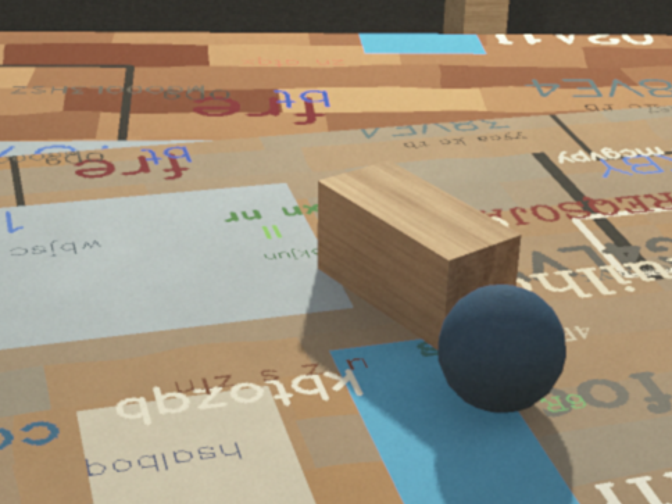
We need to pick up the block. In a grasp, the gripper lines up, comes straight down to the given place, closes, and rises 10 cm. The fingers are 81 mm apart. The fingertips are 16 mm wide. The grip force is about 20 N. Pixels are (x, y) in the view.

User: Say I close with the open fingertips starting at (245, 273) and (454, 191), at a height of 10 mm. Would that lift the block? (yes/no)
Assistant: yes
